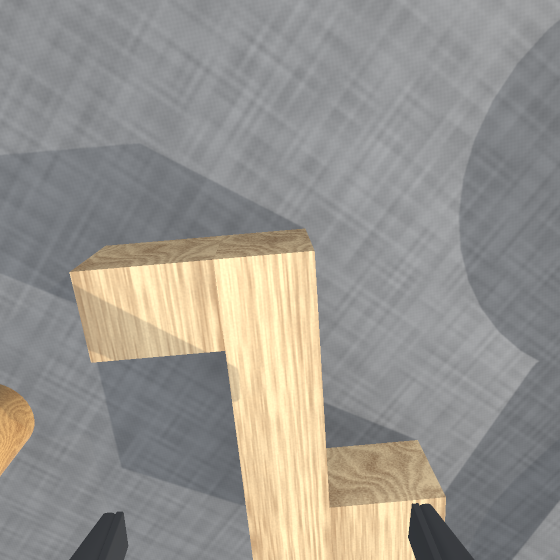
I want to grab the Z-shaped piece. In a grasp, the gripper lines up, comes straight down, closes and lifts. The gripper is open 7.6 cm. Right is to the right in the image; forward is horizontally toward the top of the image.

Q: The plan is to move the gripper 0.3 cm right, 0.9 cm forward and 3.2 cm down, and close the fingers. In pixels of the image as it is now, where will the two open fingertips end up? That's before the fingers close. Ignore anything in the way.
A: (161, 424) and (390, 419)

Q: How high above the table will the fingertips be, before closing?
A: 2.7 cm

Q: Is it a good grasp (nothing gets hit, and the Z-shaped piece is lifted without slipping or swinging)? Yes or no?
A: Yes

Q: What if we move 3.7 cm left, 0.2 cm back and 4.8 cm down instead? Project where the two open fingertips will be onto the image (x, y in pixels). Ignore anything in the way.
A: (62, 424) and (270, 420)
